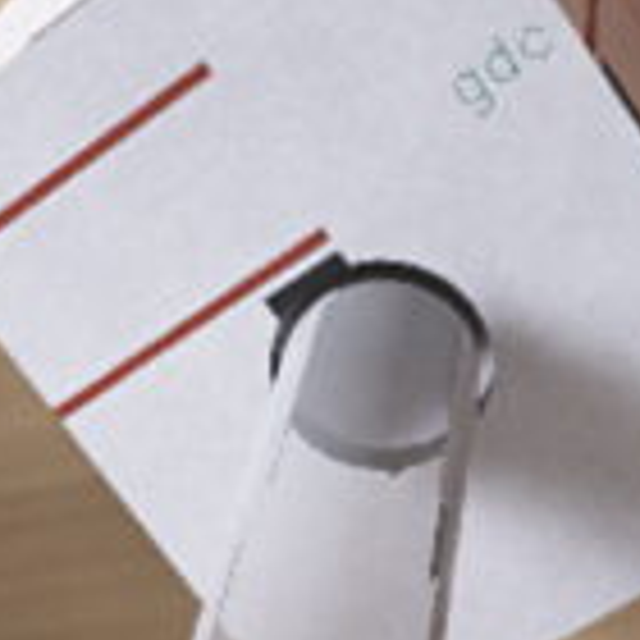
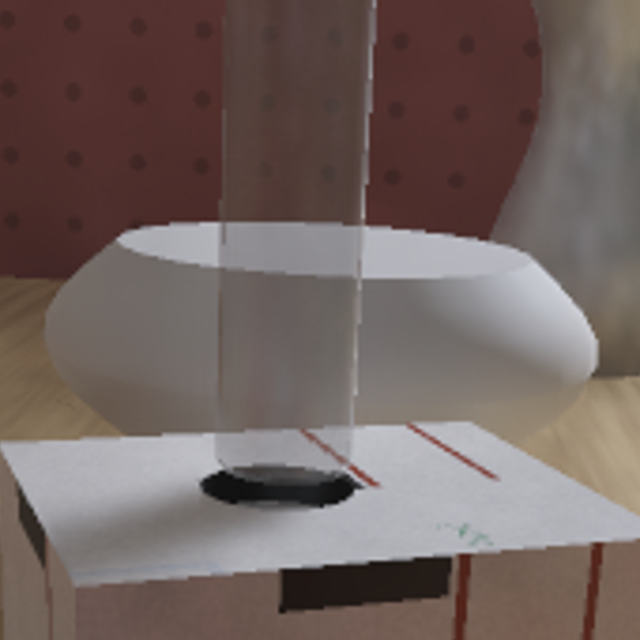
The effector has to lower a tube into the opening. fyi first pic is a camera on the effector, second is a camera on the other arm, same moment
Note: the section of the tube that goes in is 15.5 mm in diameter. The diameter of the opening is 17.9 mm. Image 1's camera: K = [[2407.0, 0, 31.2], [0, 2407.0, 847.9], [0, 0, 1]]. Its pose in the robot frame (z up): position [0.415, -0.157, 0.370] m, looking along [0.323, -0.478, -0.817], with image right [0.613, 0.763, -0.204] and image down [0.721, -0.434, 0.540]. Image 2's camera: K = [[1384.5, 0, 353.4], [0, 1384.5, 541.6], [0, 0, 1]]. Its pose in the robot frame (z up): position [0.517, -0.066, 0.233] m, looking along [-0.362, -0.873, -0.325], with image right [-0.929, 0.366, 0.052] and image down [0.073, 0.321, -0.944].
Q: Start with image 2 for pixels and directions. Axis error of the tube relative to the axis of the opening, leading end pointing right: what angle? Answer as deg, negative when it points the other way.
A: 0
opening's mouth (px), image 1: [380, 367]
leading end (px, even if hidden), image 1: [382, 371]
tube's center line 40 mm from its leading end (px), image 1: [329, 602]
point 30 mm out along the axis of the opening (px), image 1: [343, 529]
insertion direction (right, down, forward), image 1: [0.20, -0.54, 0.82]
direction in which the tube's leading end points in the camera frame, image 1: [0.20, -0.54, 0.82]
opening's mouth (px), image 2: [277, 486]
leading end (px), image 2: [283, 467]
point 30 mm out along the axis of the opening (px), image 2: [286, 221]
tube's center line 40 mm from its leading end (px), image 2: [296, 100]
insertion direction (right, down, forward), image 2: [-0.05, 0.94, 0.33]
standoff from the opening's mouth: 2.5 mm
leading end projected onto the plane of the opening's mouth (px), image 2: [282, 488]
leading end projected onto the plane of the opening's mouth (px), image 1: [385, 359]
